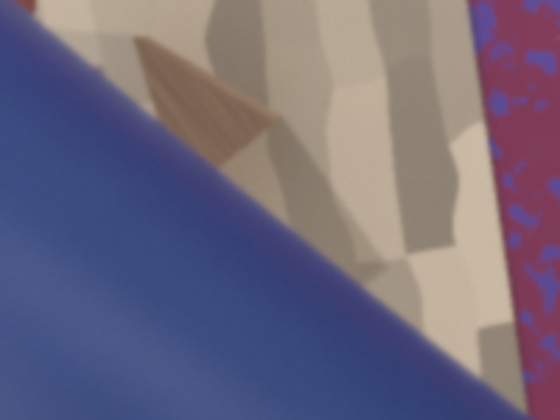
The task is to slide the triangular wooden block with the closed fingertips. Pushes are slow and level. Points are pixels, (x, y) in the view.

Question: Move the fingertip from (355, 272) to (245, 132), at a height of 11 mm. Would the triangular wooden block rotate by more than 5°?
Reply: Yes.

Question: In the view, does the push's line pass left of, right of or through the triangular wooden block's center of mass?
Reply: Right of it

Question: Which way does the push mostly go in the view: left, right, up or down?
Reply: up
